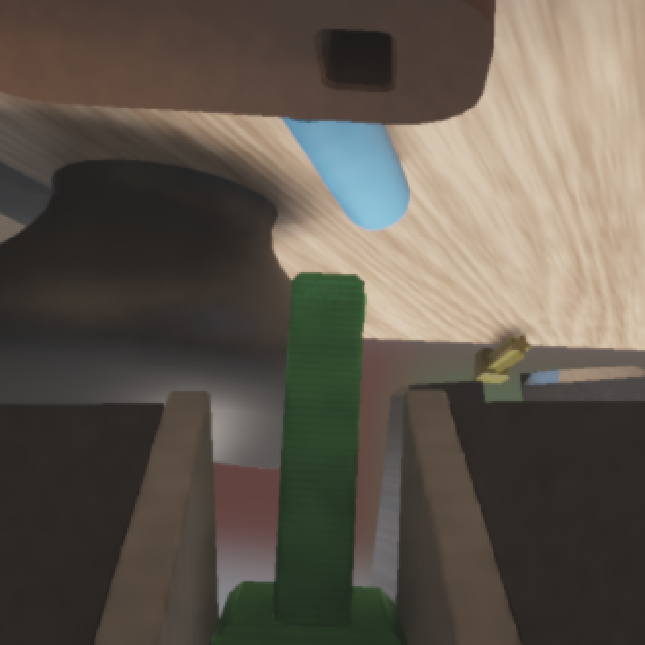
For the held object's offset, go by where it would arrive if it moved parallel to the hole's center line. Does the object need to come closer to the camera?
Yes.

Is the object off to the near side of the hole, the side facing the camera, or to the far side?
far

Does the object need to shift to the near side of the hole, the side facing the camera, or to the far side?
near

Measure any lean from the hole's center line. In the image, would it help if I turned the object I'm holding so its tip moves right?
Yes

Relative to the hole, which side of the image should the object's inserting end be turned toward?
Right

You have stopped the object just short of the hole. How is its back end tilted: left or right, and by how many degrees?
Right, 3°

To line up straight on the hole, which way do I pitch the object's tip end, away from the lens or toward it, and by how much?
Away from the lens, 8°

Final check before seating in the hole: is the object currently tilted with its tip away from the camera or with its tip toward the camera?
It is tilted with its tip 8° toward the camera.

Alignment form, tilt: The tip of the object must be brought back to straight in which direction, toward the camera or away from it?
The tip must be brought back 8° away from the camera.
